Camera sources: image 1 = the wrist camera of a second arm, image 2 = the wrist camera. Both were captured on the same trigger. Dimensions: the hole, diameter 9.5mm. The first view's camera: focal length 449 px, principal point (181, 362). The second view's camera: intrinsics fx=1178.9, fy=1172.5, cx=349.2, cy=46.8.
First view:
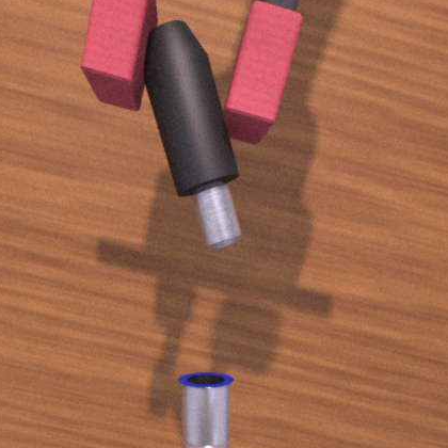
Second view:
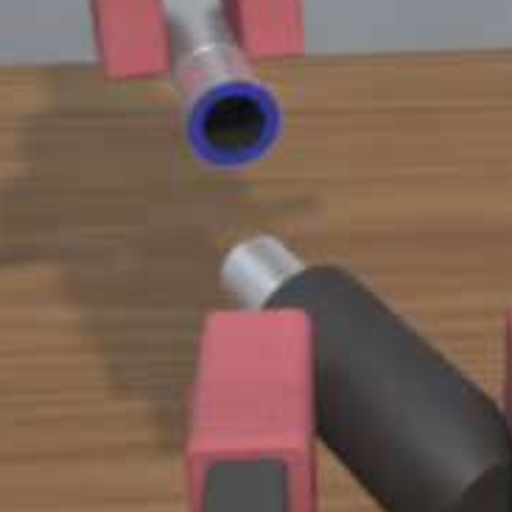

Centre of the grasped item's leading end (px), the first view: (225, 246)
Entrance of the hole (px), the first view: (205, 379)
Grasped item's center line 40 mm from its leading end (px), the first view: (174, 64)
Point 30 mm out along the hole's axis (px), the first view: (205, 253)
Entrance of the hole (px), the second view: (234, 124)
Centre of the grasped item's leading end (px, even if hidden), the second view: (248, 263)
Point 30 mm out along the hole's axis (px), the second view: (282, 228)
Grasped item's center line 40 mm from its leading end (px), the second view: (449, 465)
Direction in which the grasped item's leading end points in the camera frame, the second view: [-0.54, -0.34, 0.77]
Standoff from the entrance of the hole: 32 mm
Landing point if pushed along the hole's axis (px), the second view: (203, 147)
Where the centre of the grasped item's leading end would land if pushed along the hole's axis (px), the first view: (224, 376)
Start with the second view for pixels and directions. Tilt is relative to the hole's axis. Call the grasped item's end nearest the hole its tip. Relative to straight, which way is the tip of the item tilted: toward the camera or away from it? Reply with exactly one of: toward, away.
toward
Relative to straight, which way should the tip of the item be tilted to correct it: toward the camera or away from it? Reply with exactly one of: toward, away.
away
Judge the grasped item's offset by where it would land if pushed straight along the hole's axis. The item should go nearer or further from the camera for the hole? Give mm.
Nearer, 2 mm.
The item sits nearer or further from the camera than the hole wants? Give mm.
Further, 2 mm.
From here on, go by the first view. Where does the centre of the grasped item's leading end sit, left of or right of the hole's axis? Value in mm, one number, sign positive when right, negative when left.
4
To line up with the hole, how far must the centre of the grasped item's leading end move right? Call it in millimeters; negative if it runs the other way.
-4
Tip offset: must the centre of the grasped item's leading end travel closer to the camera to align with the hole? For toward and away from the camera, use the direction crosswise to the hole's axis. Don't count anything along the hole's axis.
Yes
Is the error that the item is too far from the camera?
Yes
